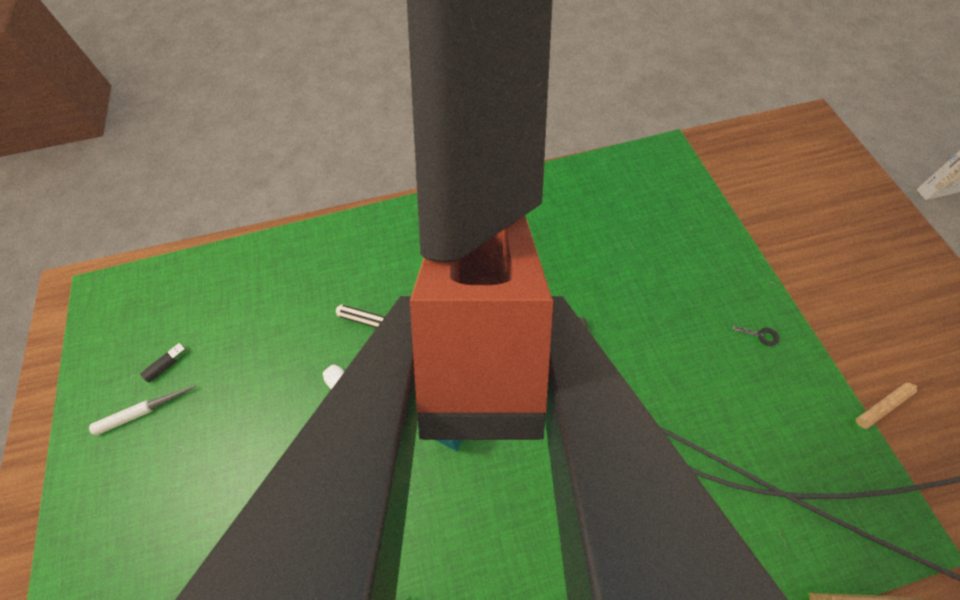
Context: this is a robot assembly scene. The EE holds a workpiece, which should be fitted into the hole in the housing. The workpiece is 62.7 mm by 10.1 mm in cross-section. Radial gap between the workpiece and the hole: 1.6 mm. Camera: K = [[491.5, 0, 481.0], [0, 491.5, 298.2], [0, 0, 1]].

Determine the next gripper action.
Roll the workpiece 24° counterclockwise, as seen from its back end. Move the workpiece 2.7 mm left and 5.9 mm toward the camera. Then push it straight in.

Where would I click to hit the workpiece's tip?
(491, 226)

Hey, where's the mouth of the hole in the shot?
(481, 236)

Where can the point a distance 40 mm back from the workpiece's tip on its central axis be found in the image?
(493, 59)

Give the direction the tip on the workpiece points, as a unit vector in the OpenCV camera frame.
[0.00, 0.91, 0.41]

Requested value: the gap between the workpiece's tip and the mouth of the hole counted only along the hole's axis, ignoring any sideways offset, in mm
1.0 mm

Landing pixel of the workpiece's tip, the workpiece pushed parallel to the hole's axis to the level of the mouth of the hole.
(491, 229)

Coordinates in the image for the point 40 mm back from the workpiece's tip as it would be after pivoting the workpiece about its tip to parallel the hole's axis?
(493, 59)

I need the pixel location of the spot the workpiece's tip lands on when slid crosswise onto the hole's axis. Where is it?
(481, 232)
